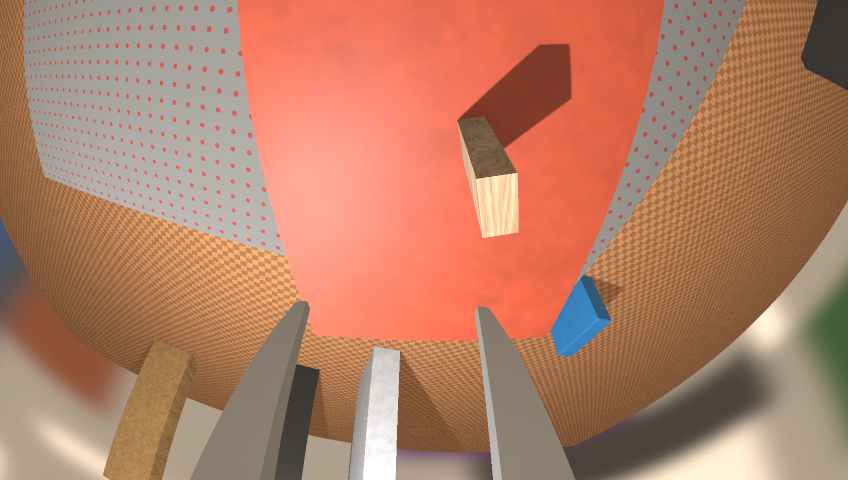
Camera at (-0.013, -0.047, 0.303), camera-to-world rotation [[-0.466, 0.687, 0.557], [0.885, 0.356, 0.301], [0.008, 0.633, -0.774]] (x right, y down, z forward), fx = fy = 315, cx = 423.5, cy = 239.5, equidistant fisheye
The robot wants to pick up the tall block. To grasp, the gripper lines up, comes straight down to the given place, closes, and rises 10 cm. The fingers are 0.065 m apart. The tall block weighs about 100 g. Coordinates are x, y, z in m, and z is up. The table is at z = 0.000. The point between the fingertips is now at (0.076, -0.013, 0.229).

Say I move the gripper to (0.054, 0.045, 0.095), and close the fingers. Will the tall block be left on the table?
No.
